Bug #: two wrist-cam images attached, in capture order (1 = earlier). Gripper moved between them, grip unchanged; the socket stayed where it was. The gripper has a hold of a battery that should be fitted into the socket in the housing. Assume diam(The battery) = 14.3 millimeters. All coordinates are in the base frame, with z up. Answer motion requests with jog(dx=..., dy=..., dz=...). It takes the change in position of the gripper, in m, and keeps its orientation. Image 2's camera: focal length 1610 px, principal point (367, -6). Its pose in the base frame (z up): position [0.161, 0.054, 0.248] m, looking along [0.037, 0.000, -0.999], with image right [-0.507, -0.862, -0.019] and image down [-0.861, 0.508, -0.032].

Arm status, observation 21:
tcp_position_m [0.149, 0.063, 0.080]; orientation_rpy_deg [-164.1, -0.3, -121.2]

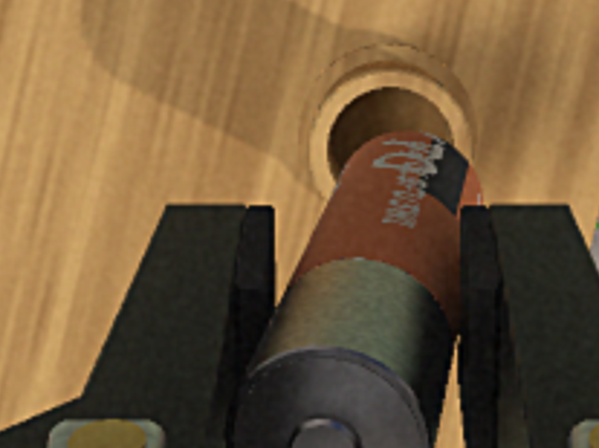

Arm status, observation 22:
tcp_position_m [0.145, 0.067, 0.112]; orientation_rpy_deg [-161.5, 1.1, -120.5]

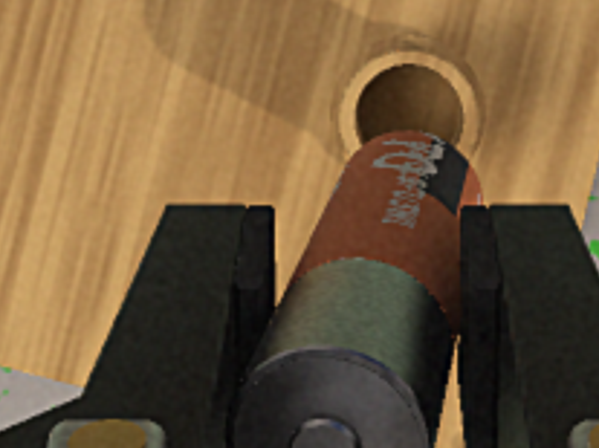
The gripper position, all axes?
[0.145, 0.067, 0.112]
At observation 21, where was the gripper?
[0.149, 0.063, 0.080]
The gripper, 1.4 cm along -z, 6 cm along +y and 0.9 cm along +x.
jog(dx=0.009, dy=0.060, dz=-0.014)
